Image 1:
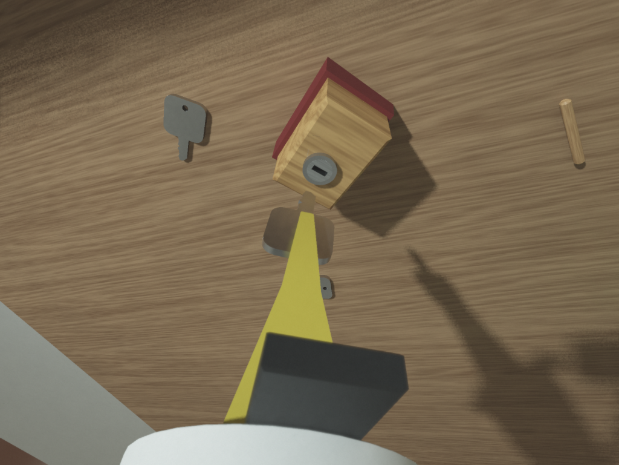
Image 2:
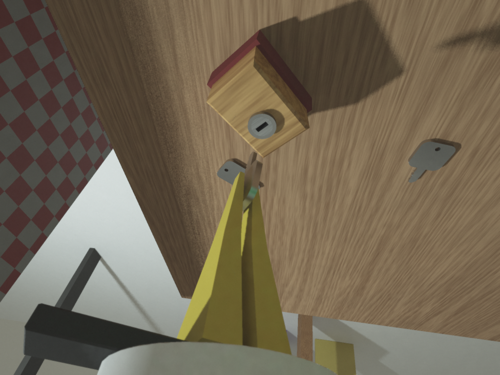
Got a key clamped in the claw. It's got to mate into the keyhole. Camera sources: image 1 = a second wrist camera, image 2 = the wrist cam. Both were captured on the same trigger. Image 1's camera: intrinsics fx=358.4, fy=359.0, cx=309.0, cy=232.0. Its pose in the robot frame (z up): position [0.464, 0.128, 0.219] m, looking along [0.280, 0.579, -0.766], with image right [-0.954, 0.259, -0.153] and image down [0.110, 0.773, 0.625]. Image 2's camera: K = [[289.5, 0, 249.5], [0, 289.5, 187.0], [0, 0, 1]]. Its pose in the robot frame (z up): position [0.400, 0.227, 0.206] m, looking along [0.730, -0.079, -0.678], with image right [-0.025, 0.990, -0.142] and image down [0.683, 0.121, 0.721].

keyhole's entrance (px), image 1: x=319, y=170
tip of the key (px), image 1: x=307, y=193
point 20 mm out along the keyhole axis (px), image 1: x=318, y=193
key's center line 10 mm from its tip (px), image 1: x=305, y=204
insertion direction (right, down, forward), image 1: [0.06, -0.67, 0.74]
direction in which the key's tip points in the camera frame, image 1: [0.10, -0.61, 0.79]
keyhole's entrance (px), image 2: x=261, y=126
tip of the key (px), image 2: x=252, y=154
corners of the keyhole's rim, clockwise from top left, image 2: x=255, y=128, x=265, y=121, x=268, y=124, x=258, y=132
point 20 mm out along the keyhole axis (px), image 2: x=260, y=144
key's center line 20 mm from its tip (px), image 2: x=247, y=176
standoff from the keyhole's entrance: 24.9 mm
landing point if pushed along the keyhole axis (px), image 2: x=254, y=131
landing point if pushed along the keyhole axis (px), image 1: x=310, y=165

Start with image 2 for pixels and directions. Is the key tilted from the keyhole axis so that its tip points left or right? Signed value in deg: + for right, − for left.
5

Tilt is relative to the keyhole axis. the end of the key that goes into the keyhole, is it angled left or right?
right

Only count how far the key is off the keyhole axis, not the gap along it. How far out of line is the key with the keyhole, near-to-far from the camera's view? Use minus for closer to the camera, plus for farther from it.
+3.8 mm

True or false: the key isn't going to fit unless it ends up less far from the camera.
True

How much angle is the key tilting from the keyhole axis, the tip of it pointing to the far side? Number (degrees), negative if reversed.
-1

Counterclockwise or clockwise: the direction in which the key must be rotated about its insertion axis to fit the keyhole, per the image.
clockwise

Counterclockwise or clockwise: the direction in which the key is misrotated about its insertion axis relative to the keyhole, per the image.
counterclockwise
